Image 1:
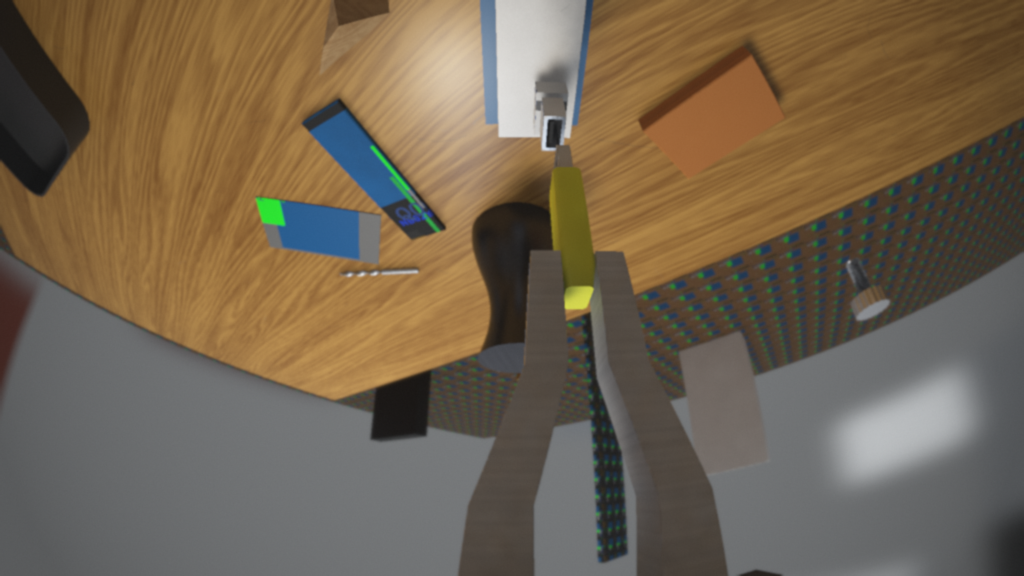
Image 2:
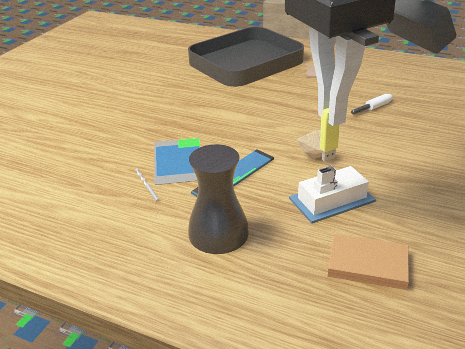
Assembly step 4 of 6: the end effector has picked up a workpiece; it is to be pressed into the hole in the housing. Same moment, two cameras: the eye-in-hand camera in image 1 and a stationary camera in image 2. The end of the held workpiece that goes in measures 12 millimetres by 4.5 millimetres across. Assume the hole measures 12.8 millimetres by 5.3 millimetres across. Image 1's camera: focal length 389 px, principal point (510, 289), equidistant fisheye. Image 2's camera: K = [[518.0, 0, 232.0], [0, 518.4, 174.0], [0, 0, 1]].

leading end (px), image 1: (561, 158)
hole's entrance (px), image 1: (553, 133)
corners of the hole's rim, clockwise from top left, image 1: (547, 118), (562, 119), (559, 148), (545, 147)
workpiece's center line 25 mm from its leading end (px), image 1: (568, 215)
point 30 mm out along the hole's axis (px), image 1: (562, 191)
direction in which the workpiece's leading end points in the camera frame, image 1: [0.00, -0.87, 0.49]
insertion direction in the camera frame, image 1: [-0.01, -0.85, 0.52]
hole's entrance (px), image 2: (326, 169)
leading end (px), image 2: (328, 158)
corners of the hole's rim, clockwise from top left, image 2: (319, 170), (331, 166), (334, 169), (322, 173)
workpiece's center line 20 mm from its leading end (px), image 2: (329, 140)
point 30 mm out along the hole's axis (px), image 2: (329, 142)
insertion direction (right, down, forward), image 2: [0.03, 0.81, 0.58]
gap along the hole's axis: 13.5 mm
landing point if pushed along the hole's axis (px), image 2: (327, 170)
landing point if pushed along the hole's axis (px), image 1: (557, 134)
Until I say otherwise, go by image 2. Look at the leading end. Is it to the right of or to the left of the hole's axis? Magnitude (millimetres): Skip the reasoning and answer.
0.5 mm right
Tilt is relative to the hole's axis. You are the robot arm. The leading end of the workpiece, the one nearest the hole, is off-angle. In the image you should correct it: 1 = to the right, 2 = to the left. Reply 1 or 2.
2
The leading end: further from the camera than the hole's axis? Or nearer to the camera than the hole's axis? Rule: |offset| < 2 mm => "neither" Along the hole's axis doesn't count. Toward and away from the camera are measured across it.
neither
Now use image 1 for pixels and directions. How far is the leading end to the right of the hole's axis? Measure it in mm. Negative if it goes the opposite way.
1.3
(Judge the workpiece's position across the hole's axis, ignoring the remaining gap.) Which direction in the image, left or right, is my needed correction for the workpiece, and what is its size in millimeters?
Left, 1.3 mm
